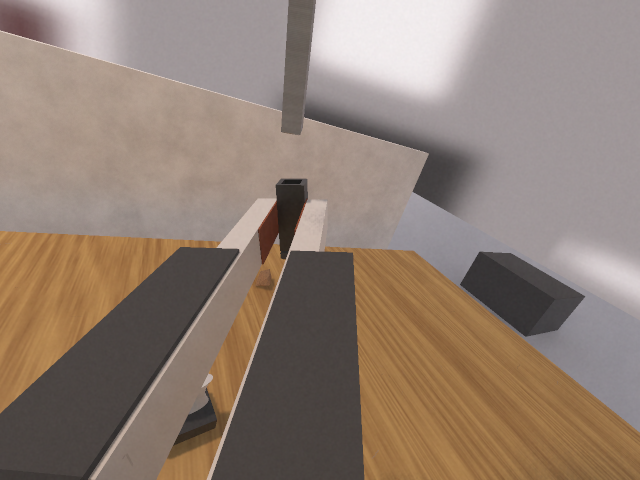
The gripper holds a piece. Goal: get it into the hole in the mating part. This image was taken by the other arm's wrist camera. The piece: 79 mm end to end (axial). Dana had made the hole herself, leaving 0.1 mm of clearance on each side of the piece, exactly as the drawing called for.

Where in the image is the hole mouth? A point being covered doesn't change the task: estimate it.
[292, 181]

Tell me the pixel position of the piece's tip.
[292, 131]

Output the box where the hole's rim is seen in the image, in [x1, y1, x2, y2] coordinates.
[281, 179, 302, 184]

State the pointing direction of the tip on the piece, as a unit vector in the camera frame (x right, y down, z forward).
[-0.14, 0.76, 0.63]

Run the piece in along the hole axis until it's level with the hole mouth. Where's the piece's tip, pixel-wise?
[294, 180]

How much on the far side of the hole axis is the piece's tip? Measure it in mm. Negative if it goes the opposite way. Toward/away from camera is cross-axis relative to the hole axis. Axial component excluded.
3

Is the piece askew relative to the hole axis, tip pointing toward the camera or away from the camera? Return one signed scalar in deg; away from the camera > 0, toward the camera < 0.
16

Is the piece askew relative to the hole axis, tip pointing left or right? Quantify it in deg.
7 deg left

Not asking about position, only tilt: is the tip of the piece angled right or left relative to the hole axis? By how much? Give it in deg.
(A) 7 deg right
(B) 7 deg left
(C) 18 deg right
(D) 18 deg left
B
